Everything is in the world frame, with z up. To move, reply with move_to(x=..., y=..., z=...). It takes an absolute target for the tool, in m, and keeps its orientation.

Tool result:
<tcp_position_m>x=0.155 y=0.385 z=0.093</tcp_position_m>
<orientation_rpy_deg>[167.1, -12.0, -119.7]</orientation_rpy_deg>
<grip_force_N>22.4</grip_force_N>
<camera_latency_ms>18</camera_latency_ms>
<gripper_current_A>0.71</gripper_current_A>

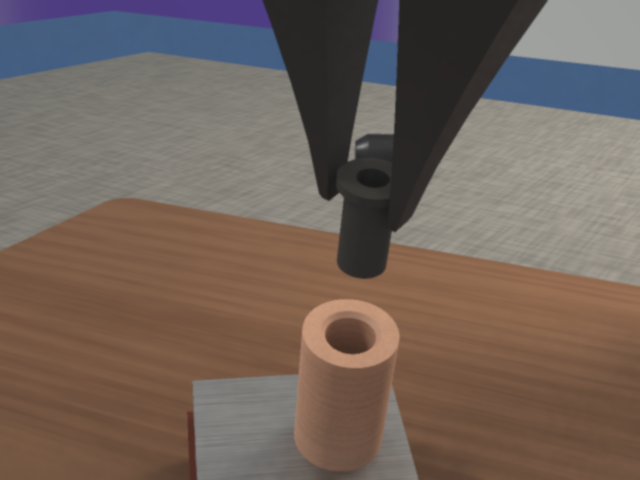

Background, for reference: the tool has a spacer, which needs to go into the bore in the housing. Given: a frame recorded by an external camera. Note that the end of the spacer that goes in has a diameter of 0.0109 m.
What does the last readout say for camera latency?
18 ms
